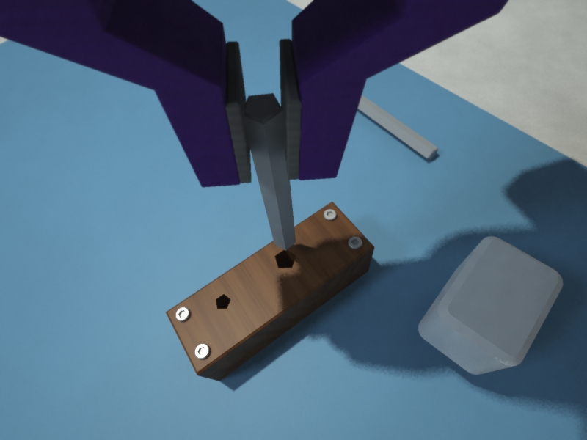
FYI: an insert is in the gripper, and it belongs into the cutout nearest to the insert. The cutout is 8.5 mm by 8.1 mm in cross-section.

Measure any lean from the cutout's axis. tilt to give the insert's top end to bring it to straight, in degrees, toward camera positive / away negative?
-4°
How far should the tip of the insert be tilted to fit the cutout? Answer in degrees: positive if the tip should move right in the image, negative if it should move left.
+2°
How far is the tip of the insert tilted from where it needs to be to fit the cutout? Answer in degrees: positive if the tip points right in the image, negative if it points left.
-2°
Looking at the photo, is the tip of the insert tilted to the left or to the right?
To the left.
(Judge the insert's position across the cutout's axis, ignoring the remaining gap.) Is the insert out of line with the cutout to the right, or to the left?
right
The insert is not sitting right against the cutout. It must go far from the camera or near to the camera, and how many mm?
Near to the camera, by 3.1 mm.
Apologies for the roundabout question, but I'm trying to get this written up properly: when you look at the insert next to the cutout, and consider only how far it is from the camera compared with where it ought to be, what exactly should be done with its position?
Move it closer to the camera
